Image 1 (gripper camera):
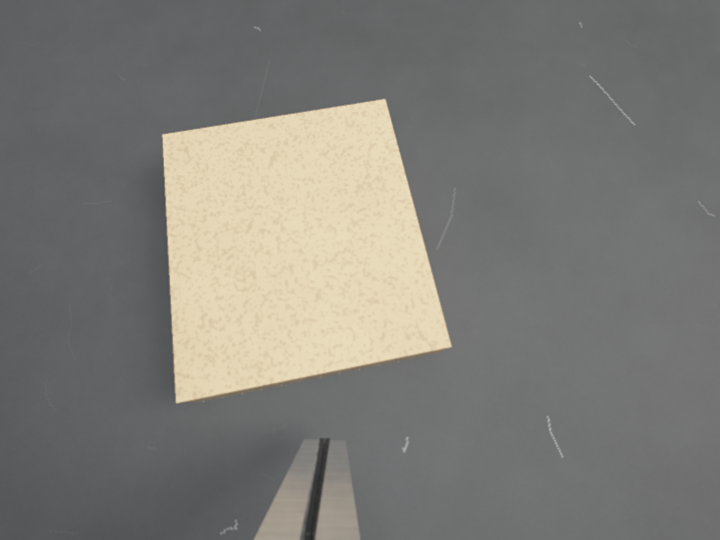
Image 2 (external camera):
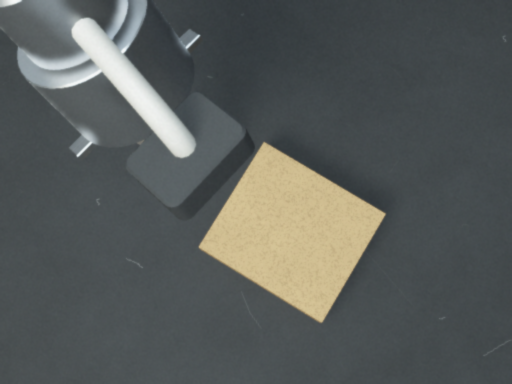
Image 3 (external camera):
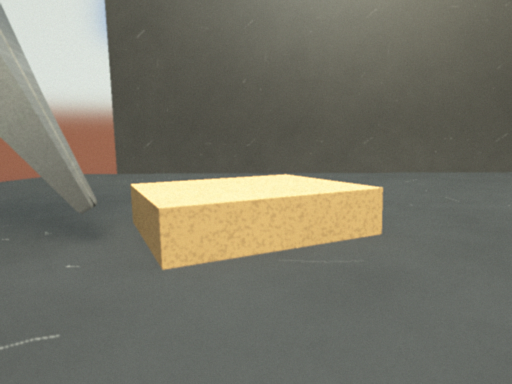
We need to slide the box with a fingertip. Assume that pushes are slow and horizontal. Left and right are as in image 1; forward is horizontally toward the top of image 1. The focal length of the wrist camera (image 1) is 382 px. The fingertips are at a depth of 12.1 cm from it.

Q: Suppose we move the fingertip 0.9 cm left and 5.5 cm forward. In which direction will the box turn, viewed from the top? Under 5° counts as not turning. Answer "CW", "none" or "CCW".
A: none

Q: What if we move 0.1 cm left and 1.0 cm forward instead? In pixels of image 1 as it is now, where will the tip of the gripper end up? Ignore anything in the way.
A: (324, 412)

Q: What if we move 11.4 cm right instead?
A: (682, 444)
